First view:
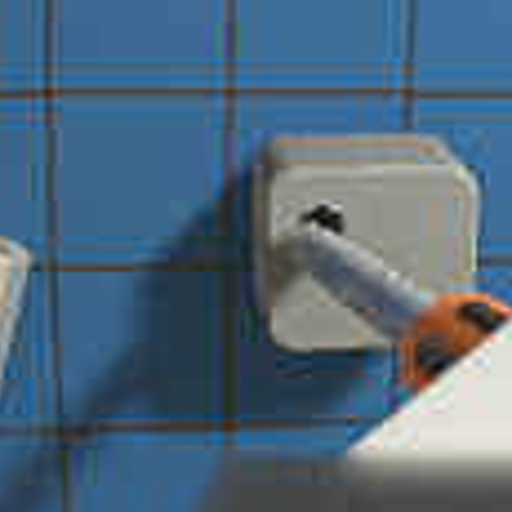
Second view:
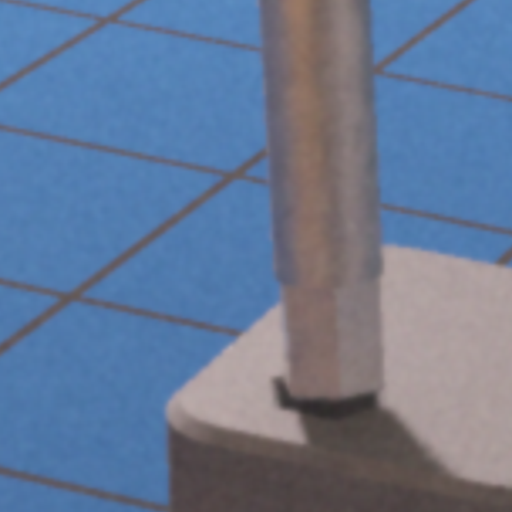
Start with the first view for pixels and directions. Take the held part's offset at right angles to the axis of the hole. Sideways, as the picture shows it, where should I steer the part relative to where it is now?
Further right
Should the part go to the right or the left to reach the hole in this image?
The right
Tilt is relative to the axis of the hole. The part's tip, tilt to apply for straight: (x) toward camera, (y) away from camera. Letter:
x
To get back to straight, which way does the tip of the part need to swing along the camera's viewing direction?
Toward the camera
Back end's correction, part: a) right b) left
b
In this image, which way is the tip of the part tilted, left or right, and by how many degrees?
Left, 9 degrees
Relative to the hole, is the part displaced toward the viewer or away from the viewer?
Away from the viewer
